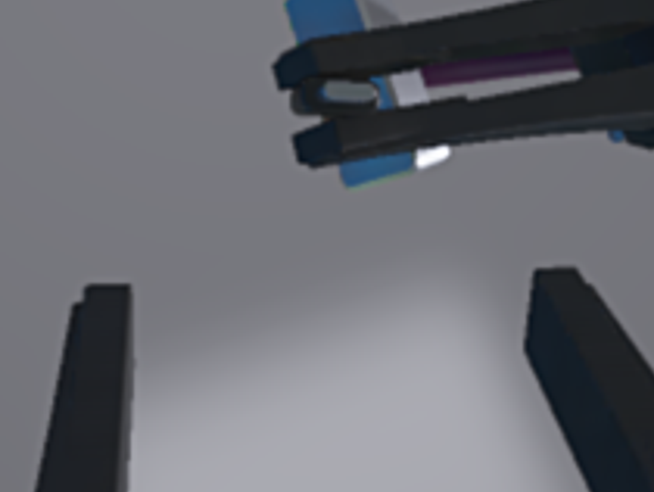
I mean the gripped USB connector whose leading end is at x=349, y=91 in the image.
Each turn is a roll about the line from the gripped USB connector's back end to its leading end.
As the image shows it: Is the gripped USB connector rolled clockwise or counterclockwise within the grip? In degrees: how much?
Clockwise, 16°
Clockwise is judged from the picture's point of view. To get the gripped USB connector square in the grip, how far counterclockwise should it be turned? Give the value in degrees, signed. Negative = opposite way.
16
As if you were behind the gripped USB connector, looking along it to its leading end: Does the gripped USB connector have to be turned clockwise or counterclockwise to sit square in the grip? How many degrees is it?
Clockwise, 16°
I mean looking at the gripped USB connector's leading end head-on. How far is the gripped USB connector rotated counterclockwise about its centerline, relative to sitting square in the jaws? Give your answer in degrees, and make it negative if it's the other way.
-16
